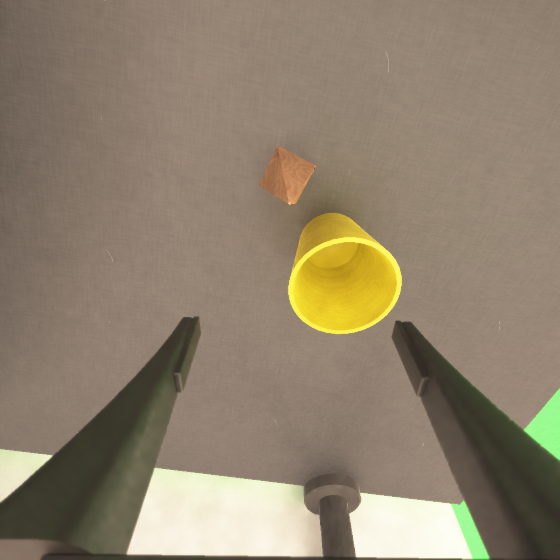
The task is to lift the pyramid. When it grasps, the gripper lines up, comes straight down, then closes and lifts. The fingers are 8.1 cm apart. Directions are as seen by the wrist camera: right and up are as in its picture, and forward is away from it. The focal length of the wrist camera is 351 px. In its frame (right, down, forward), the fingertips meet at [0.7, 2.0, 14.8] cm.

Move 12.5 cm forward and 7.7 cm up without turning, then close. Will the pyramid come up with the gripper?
No

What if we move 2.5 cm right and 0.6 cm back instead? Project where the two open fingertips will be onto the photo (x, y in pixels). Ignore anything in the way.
[259, 326] and [459, 330]

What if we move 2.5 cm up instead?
[200, 265] and [393, 269]

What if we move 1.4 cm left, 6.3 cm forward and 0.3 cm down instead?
[201, 315] and [335, 318]

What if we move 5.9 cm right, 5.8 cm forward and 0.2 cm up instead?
[323, 308] and [460, 311]

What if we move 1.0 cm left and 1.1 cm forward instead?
[182, 321] and [362, 325]

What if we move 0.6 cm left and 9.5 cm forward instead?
[223, 307] and [340, 309]

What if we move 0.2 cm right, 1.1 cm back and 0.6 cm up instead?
[198, 313] and [406, 317]
